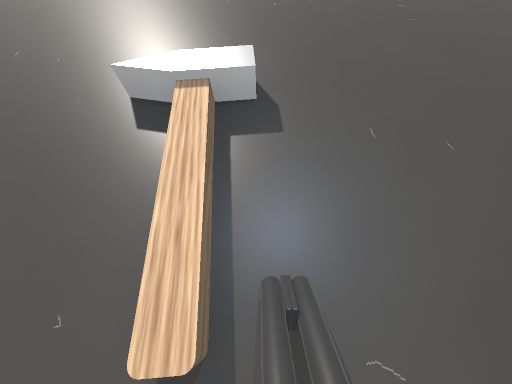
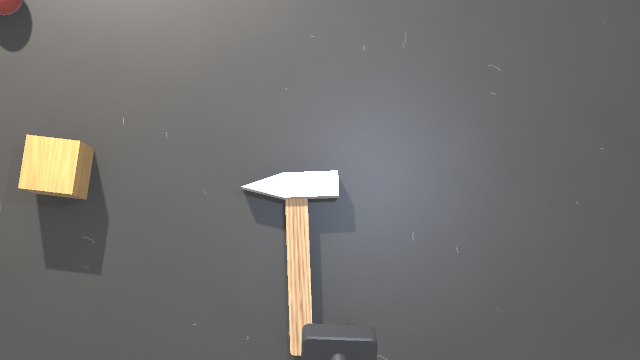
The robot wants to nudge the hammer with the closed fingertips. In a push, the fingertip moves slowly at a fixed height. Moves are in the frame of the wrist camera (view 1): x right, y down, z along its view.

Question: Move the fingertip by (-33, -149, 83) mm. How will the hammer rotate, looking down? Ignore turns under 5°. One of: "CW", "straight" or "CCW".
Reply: CCW

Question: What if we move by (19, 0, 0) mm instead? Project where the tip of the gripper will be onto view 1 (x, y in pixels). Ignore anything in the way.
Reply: (328, 284)
